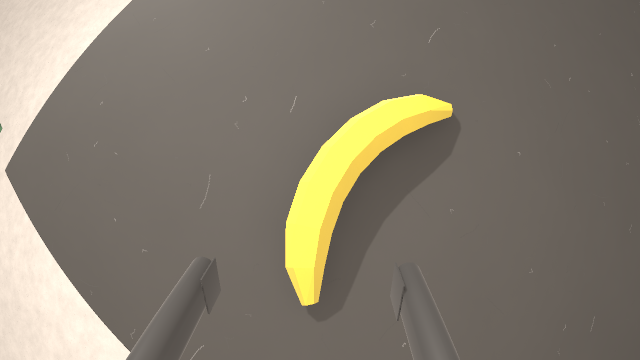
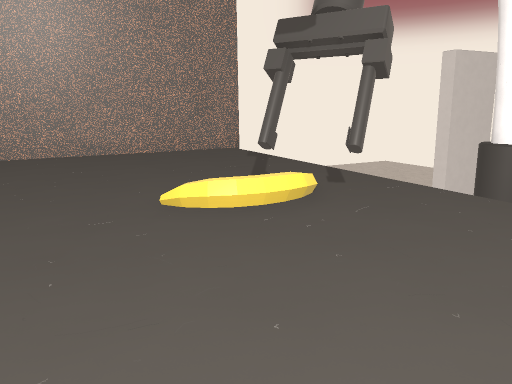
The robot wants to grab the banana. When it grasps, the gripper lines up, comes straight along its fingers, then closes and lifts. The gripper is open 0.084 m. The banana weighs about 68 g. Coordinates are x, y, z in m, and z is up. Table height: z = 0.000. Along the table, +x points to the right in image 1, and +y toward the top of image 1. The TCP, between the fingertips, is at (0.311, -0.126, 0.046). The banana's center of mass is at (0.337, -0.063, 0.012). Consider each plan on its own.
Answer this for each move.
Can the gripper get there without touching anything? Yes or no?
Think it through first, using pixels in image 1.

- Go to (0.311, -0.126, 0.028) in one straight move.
Path of the gripper's tip: (303, 279) to (306, 276)
Height above the table: 0.046 m to 0.028 m
Nothing is in the way.
Answer: Yes

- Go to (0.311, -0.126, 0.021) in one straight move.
Path of the gripper's tip: (303, 279) to (306, 275)
Height above the table: 0.046 m to 0.021 m
Nothing is in the way.
Answer: Yes
